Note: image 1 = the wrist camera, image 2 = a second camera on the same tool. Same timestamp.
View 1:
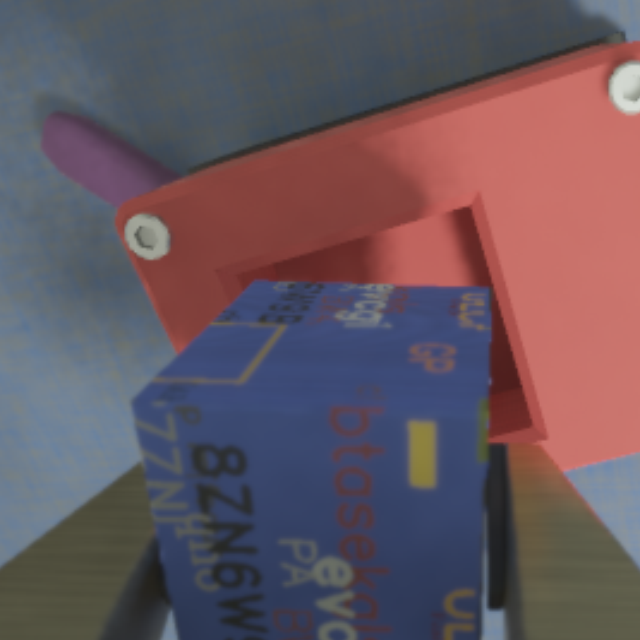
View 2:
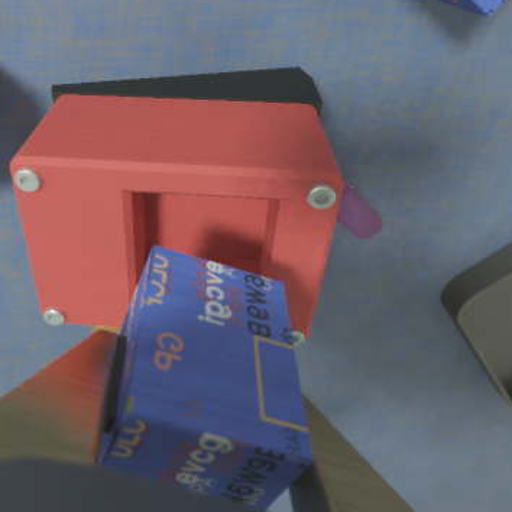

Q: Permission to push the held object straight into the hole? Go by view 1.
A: Not yet. Turn the held object 17 degrees anticlockwise, as seen from its tail end. Then slide it straight in.
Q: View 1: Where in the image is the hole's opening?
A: (390, 358)
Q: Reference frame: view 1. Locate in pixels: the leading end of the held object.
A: (378, 392)
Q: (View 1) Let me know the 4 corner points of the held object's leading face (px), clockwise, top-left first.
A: (259, 282), (488, 289), (483, 488), (281, 482)
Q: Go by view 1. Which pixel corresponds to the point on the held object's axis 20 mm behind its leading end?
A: (355, 459)
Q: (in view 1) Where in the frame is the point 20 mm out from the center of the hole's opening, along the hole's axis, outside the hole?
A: (374, 409)
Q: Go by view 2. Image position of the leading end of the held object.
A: (196, 306)
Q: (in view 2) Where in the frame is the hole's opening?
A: (201, 256)
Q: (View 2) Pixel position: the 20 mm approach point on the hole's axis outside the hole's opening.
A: (198, 315)
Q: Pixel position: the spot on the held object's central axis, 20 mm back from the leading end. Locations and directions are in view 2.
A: (193, 381)
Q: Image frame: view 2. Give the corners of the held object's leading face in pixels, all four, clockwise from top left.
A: (154, 245), (280, 282), (232, 359), (122, 328)
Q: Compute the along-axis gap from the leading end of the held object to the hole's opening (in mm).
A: 16.5
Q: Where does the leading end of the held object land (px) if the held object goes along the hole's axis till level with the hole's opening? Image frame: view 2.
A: (199, 259)
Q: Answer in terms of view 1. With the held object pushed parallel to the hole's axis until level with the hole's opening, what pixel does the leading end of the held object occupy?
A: (391, 352)
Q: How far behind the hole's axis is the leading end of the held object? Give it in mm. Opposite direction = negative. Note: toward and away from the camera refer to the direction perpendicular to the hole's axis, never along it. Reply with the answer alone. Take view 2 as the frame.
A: 1.0
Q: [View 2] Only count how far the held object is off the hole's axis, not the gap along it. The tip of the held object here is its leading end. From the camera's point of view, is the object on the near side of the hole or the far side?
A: The far side.
